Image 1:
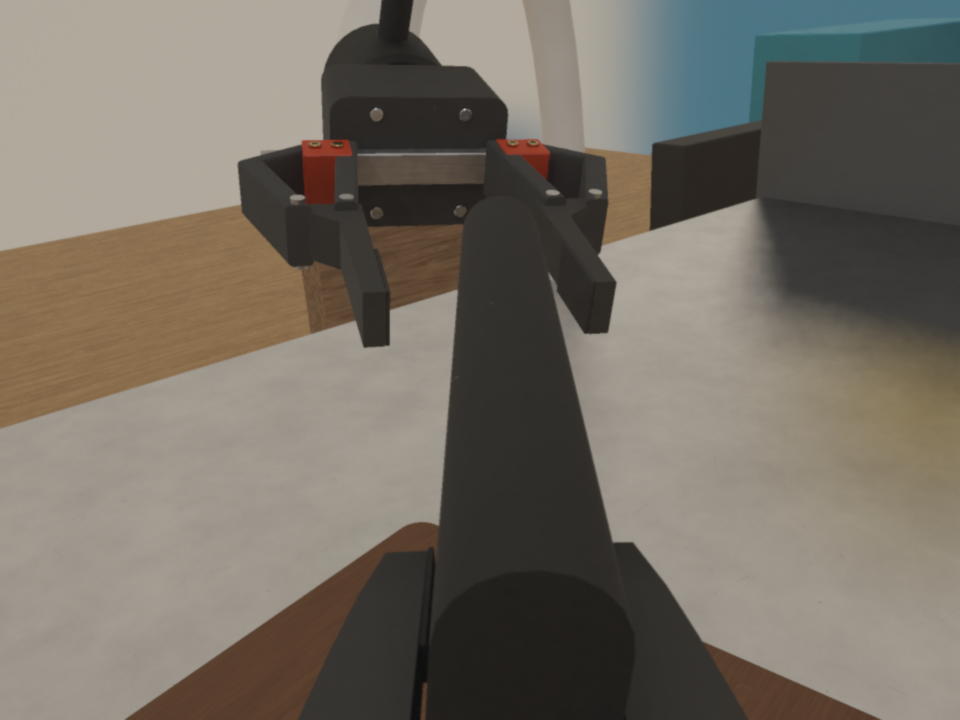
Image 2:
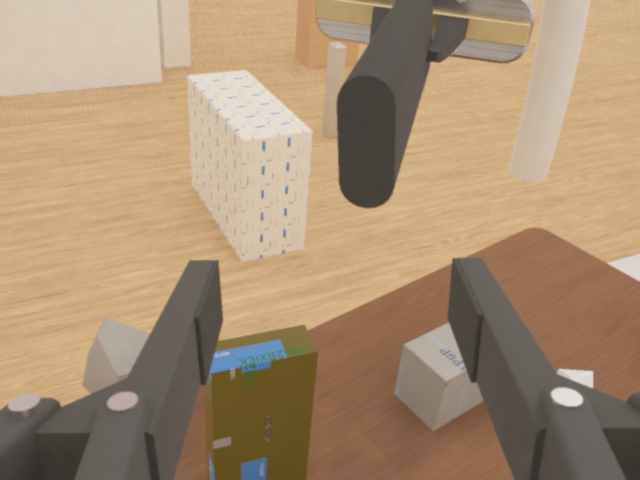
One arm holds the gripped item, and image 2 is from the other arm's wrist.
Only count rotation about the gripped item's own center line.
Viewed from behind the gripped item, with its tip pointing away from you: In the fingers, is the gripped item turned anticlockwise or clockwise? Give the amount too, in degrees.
7° clockwise
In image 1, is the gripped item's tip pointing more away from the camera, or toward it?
Away
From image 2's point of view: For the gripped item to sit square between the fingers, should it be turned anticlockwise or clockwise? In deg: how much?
7° clockwise
